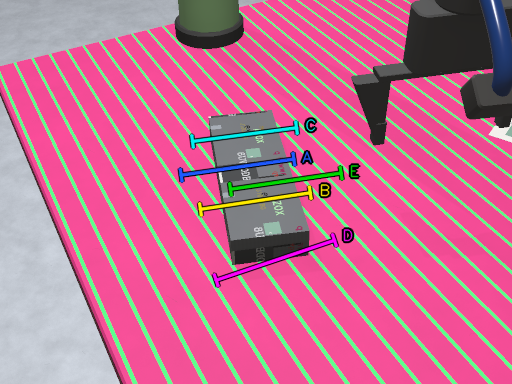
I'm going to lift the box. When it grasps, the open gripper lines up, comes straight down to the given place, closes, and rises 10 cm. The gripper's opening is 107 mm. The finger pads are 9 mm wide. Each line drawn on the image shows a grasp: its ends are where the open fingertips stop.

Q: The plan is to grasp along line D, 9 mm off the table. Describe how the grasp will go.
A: It slips out as the fingers close.
